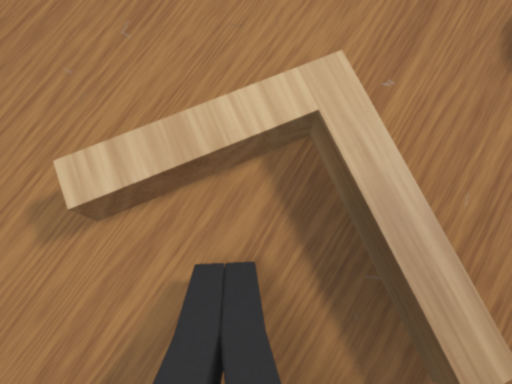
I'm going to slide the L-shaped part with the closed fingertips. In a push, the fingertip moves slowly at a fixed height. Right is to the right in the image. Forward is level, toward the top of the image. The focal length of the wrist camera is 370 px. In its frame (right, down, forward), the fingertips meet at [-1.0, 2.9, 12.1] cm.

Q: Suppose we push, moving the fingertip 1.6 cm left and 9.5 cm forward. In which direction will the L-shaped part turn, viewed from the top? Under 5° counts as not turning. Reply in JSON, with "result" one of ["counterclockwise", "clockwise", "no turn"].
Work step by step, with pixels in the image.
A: The push goes from [226, 281] to [191, 33].
In the image, it goes mostly up.
The center of mass is at [300, 182]. Projected to the push's height, it's at [298, 186].
The push's line passes left of the center of mass.
Pushing up, left of the center of mass, turns it clockwise.
Answer: {"result": "clockwise"}
